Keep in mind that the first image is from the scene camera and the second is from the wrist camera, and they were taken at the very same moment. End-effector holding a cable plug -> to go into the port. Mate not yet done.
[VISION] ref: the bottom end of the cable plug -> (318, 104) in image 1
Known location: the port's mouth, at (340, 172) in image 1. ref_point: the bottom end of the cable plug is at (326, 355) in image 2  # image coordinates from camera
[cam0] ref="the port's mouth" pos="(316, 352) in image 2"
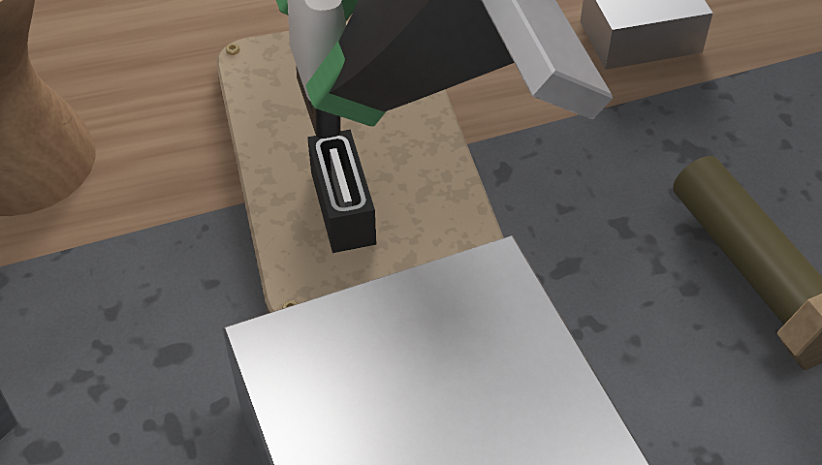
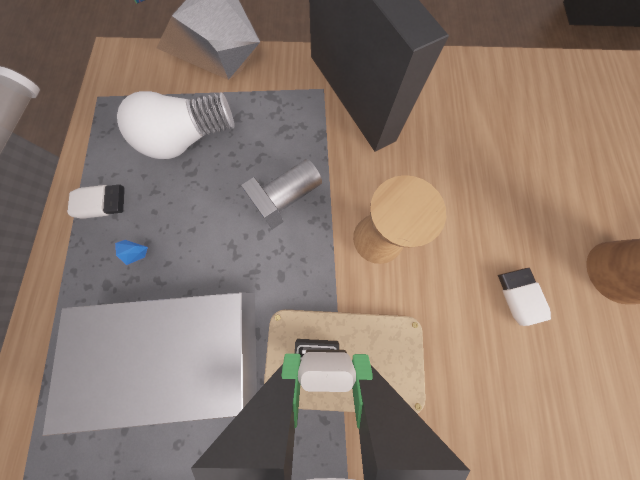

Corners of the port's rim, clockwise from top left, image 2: (298, 346), (335, 348), (335, 359), (298, 357)
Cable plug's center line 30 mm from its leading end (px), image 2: (326, 375)
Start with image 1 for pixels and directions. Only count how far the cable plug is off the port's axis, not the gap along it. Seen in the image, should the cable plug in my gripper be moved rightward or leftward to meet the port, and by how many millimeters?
Rightward, 3.9 mm
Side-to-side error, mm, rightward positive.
-3.9 mm
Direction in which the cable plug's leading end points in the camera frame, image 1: [-0.05, 0.63, 0.77]
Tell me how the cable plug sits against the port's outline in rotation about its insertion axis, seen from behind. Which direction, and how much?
Counterclockwise, 2 degrees
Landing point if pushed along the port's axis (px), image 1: (323, 160)
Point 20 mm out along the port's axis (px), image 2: (316, 361)
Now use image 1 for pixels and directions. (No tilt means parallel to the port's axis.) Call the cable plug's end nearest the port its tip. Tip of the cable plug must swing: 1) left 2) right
2
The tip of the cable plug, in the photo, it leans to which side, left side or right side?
left
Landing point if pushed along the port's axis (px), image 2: (325, 347)
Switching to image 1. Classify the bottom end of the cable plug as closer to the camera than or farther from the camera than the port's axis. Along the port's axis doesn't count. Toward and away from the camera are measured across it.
Farther
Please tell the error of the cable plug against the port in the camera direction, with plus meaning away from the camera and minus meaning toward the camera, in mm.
+4.5 mm
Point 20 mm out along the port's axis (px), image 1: (335, 113)
